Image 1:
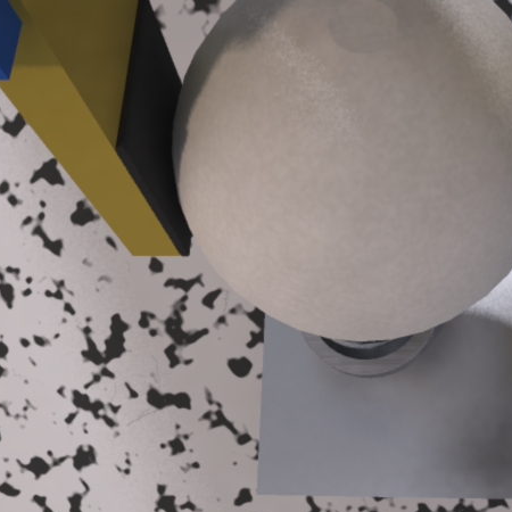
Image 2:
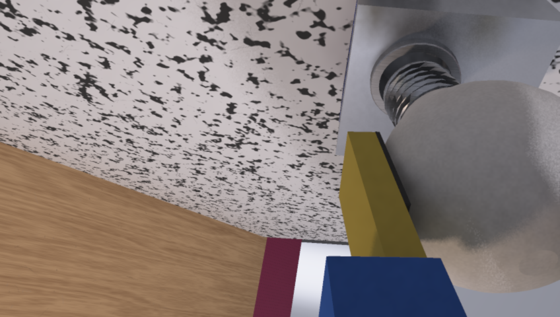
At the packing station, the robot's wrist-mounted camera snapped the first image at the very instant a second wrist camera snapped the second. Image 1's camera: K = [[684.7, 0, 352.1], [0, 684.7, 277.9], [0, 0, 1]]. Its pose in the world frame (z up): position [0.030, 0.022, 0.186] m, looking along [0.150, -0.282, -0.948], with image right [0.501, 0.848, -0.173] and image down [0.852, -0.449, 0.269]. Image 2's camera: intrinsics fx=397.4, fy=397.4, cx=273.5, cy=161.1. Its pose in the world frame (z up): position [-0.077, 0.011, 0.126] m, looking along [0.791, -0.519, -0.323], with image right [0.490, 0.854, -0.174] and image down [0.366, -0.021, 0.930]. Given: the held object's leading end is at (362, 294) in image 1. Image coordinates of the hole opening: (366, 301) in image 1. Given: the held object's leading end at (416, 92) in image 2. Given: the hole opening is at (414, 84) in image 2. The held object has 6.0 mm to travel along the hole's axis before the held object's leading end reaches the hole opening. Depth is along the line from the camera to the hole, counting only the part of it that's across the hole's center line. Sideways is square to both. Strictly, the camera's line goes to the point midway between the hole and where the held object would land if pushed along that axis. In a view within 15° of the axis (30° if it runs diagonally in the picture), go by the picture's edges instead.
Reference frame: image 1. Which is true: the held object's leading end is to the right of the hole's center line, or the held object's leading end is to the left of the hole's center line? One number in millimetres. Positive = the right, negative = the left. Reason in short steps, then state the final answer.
Leading end at (362, 294), hole at (366, 301)
Gap along the axis ≈ 6.0 mm
Pushed straight in, it lands at (367, 301)
Its miss has a component of 1.1 px to the right
Scale that way ≈ 4.33 px/mm
Offset = 1.1 / 4.33 = 0.3 mm
Final answer: 0.3
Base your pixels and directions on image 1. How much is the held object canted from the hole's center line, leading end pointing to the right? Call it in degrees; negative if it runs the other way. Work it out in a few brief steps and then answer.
Leading end at (362, 294)
50 mm back along its center line: (363, 181)
If it were straight, that would be at (302, 211)
The difference has a component of 58.9 px to the right
At about 6.48 px/mm, that's 58.9 / 6.48 = 9.1 mm
Its back end leans asin(9.1 / 50) = 10° that way, so its leading end points to the left
Final answer: -10
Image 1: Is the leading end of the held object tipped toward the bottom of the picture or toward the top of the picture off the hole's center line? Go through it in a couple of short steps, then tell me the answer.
Leading end at (362, 294)
50 mm back along its center line: (363, 181)
If it were straight, that would be at (302, 211)
The difference has a component of 28.3 px toward the top of the picture
At about 6.15 px/mm, that's 28.3 / 6.15 = 4.6 mm
Its back end leans asin(4.6 / 50) = 5° that way, so its leading end points toward the bottom of the picture
Final answer: down
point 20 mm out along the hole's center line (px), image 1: (348, 277)
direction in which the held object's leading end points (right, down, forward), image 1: [0.01, 0.37, 0.93]
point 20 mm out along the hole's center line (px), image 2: (419, 111)
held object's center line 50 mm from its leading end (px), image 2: (470, 168)
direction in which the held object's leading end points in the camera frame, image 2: [0.01, -0.56, 0.83]
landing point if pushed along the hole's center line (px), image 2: (415, 84)
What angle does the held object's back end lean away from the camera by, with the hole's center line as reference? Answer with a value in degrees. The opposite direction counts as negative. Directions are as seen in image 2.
-1
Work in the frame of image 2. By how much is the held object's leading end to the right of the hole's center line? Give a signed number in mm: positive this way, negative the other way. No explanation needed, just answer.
0.3
